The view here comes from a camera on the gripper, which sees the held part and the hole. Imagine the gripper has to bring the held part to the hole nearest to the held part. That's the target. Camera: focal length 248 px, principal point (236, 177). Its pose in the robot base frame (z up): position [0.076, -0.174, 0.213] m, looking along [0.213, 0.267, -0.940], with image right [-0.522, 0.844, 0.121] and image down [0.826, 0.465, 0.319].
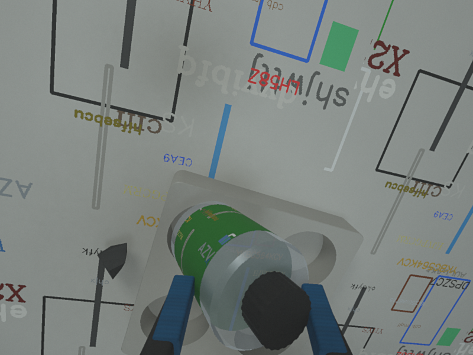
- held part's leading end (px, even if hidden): (207, 236)
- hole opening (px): (206, 238)
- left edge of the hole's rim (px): (167, 240)
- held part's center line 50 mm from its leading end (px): (246, 277)
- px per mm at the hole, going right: 1.4
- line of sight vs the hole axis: 32°
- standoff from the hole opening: 0.015 m
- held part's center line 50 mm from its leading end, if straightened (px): (209, 298)
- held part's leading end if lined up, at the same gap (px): (206, 251)
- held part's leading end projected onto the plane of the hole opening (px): (207, 224)
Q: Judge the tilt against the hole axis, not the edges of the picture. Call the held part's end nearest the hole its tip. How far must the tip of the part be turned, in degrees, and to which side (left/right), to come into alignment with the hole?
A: 20 degrees, right
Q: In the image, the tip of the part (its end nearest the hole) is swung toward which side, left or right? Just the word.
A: left
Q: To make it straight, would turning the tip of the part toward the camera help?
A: Yes
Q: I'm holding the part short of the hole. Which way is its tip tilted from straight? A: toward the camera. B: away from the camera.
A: B
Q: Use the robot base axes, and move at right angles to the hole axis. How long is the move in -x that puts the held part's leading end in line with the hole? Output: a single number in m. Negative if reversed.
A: -0.010
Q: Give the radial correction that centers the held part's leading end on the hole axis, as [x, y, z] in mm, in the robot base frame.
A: [10.3, 5.1, 0.0]
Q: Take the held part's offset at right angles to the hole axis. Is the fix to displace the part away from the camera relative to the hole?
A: Yes
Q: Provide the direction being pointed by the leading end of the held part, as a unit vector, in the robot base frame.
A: [0.29, -0.22, -0.93]
